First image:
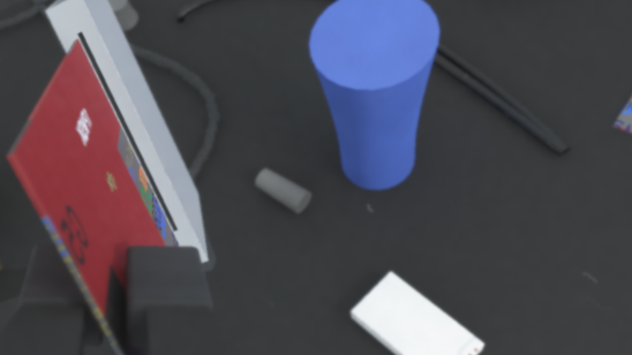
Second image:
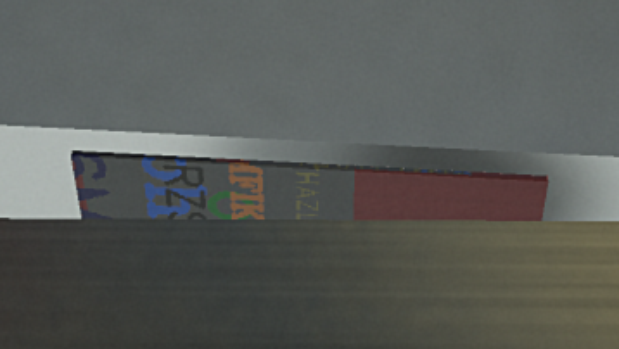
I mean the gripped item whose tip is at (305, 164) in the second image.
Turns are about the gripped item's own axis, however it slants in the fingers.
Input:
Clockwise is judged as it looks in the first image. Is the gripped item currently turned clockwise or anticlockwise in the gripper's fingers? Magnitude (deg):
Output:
27 degrees anticlockwise
